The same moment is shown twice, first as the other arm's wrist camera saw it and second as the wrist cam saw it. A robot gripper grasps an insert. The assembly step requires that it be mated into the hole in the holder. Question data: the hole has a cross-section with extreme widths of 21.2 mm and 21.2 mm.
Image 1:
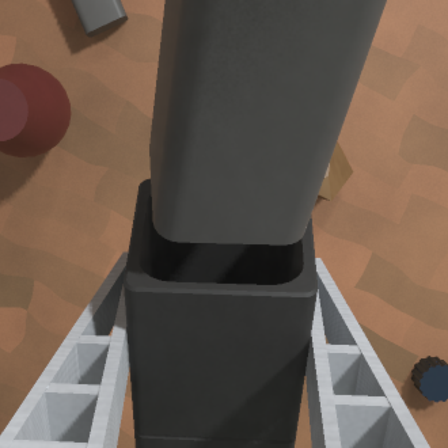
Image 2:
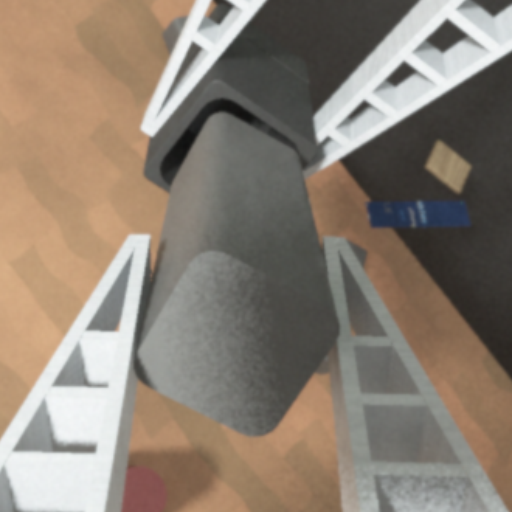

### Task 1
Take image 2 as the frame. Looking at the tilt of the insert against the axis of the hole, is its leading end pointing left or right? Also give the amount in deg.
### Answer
0 degrees

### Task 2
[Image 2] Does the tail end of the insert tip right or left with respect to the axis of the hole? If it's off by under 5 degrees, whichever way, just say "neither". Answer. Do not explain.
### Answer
neither

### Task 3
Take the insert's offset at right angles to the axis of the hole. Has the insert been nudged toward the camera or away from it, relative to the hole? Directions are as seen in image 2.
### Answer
Toward it

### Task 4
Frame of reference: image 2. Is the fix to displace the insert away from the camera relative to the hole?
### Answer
Yes

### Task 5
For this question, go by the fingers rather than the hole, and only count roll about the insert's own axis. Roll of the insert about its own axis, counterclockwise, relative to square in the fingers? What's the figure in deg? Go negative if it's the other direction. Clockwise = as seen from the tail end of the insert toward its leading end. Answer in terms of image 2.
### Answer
-29

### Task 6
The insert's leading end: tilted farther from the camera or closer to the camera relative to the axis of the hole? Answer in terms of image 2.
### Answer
Farther

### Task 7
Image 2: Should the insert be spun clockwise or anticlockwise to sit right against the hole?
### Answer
clockwise

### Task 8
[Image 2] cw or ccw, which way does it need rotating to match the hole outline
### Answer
cw
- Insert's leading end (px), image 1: (225, 186)
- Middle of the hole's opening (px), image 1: (222, 231)
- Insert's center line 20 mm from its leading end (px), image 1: (254, 52)
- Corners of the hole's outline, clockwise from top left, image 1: (149, 183), (298, 187), (305, 286), (135, 280)
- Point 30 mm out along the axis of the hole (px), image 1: (230, 12)
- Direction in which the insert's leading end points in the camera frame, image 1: [-0.10, 0.56, 0.82]
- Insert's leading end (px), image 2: (234, 176)
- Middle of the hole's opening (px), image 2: (229, 163)
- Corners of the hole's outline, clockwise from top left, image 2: (216, 88), (309, 152), (239, 231), (150, 174)
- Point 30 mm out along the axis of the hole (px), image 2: (226, 250)
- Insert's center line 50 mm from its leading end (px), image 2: (234, 281)
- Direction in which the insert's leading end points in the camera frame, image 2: [0.07, -0.41, 0.91]
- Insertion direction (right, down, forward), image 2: [0.07, -0.61, 0.79]
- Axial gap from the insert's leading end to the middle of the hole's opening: 9 mm
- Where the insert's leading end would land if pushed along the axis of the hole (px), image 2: (235, 154)
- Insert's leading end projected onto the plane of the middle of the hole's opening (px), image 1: (223, 241)

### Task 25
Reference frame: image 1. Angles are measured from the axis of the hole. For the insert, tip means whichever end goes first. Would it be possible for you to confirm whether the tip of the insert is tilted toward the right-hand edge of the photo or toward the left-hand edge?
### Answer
It is tilted toward the left-hand edge.
